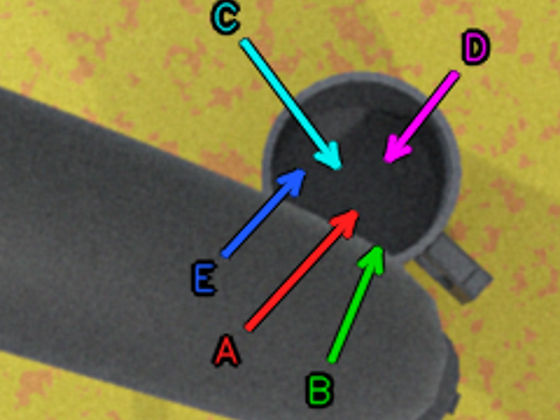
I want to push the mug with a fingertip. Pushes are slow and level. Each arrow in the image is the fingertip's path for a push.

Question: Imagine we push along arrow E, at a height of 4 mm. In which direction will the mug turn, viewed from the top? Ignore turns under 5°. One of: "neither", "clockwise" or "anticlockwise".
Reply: clockwise
